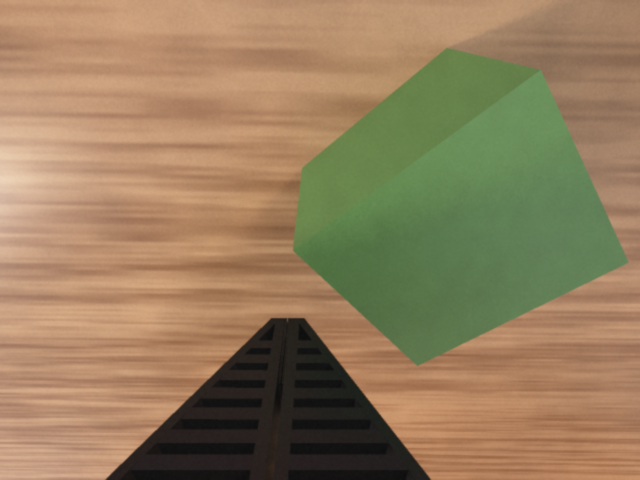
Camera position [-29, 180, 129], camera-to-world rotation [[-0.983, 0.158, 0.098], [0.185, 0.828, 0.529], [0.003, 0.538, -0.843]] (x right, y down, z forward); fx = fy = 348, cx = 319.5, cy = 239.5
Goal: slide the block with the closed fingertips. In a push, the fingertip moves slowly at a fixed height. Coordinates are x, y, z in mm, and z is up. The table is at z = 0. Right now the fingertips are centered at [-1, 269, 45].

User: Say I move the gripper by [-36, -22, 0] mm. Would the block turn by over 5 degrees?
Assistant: No

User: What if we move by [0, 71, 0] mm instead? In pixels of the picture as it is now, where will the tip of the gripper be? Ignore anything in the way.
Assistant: [325, 440]

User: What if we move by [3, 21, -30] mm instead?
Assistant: [298, 316]
